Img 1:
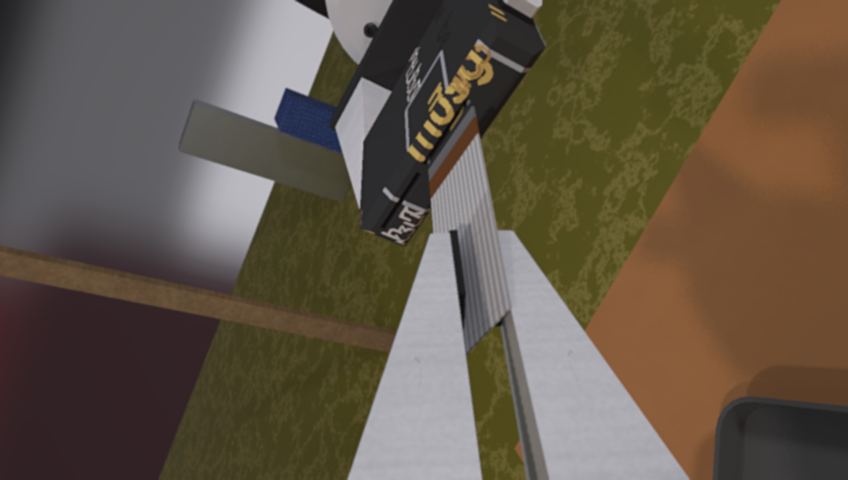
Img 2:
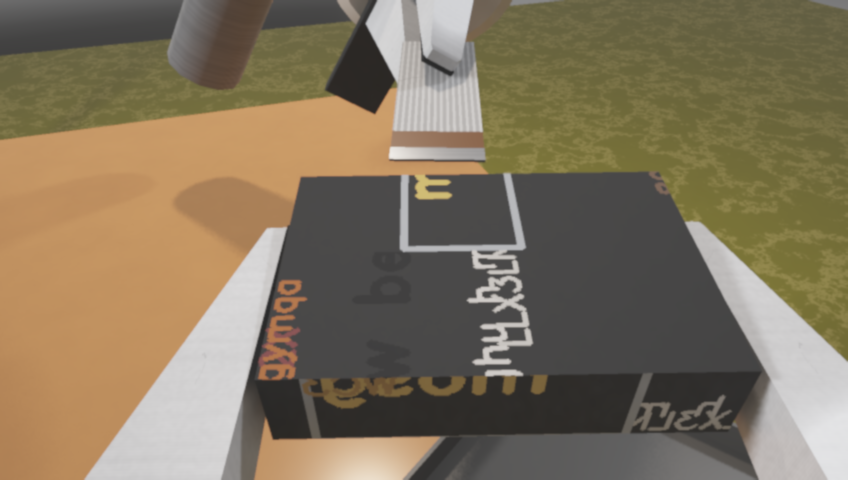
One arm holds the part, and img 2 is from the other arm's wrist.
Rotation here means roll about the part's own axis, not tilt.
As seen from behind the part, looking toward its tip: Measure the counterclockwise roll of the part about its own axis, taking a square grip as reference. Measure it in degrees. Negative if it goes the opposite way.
-29.6

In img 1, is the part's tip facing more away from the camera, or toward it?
Away

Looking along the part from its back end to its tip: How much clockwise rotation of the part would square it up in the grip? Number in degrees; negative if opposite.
-29.6
